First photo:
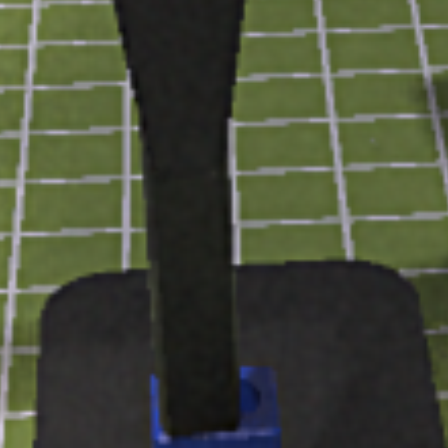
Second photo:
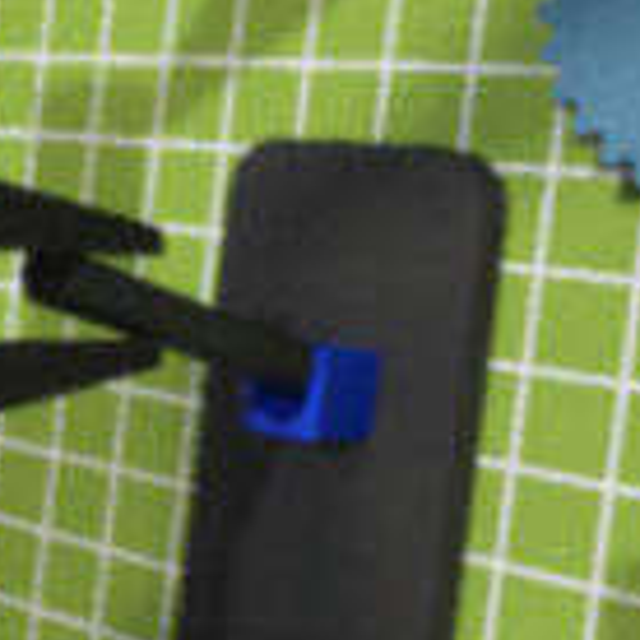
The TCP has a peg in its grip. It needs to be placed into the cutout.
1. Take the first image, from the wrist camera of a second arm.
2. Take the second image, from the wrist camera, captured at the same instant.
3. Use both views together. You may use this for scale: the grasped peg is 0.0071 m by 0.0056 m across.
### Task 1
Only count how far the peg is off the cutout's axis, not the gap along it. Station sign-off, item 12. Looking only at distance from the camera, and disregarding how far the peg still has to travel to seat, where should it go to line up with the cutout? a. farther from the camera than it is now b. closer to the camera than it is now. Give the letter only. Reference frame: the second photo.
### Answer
a

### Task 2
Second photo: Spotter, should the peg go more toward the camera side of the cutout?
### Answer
No

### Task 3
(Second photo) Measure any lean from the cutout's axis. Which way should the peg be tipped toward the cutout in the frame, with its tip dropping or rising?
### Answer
rising

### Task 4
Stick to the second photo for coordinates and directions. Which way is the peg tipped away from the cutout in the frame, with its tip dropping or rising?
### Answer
dropping

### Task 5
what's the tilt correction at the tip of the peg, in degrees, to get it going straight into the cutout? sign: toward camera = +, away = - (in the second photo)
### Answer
+1.6°

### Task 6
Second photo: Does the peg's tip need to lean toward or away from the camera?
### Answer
It needs to lean toward the camera.

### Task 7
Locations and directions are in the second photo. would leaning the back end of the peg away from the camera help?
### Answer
yes

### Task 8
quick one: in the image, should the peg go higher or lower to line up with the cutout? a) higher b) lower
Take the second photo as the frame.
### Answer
b

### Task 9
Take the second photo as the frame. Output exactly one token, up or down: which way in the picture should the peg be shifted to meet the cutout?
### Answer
down
